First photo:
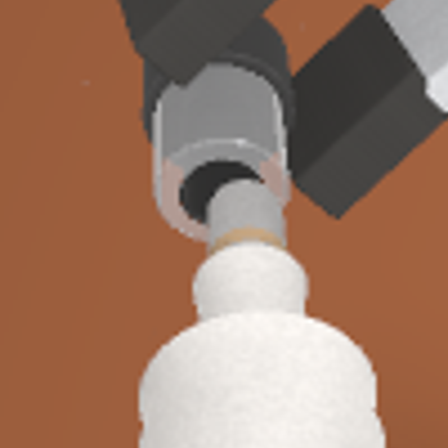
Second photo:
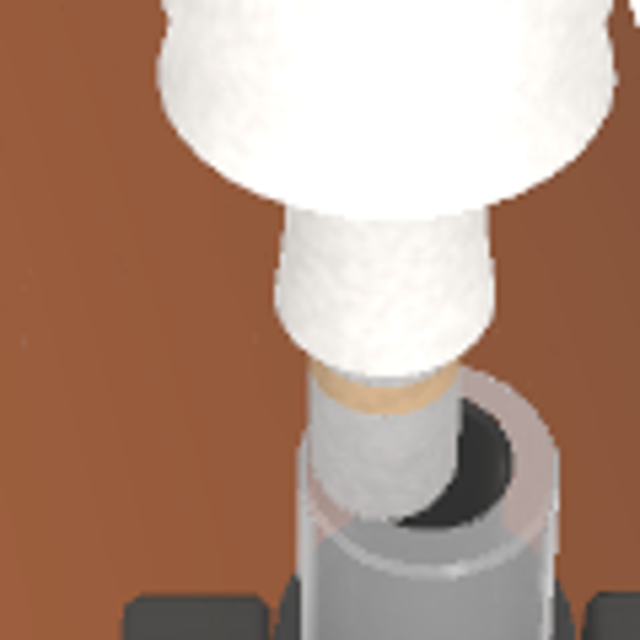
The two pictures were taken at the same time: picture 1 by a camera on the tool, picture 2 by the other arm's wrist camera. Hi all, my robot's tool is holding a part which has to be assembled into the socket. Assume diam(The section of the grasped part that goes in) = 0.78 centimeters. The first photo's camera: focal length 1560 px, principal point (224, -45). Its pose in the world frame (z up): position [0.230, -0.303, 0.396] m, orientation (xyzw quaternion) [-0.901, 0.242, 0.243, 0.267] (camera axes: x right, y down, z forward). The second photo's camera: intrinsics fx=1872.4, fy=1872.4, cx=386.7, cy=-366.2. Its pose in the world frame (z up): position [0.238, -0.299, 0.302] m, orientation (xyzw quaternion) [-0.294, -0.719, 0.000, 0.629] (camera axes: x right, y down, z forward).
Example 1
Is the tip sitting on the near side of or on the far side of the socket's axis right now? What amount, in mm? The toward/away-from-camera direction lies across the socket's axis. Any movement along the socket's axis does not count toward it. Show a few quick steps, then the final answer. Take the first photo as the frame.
The first photo: tip at (244, 204), socket at (222, 194)
The second photo: tip at (383, 467), socket at (428, 458)
Let g be the gap along the axis, d the offset away from the first photo's camera, and s the offset to the right in the first photo
s ≈ 2.2 mm
In the first photo it looks 1.2 mm out along the axis: 0.64 g + 0.77 d - 0.01 s = 1.2
In the second photo it looks -2.4 mm across the axis (right is positive): -0.8 d - 0.6 s = -2.4
Solving: g = 0.3 mm, d = 1.3 mm
Answer: Far side, 1.3 mm

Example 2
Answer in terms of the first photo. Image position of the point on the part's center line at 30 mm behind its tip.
(259, 426)

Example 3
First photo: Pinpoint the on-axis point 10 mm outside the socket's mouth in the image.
(225, 259)

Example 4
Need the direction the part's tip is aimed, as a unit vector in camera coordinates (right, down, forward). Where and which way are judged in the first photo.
[-0.03, -0.51, 0.86]

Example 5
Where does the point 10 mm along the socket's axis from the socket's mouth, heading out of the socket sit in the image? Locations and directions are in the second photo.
(431, 318)

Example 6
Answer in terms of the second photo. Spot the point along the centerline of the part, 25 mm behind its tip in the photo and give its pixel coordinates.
(386, 89)

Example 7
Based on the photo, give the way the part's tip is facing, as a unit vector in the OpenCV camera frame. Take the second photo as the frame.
[-0.01, 0.91, 0.42]

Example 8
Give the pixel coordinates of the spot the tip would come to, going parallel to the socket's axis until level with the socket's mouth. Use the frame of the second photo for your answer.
(383, 471)

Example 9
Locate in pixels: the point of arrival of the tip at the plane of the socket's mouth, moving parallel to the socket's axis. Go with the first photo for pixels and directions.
(244, 202)

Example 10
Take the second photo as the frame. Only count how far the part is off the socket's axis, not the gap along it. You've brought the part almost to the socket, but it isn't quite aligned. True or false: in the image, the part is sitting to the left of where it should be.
True

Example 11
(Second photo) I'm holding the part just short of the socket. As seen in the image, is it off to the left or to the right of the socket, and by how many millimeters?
To the left, 2.4 mm
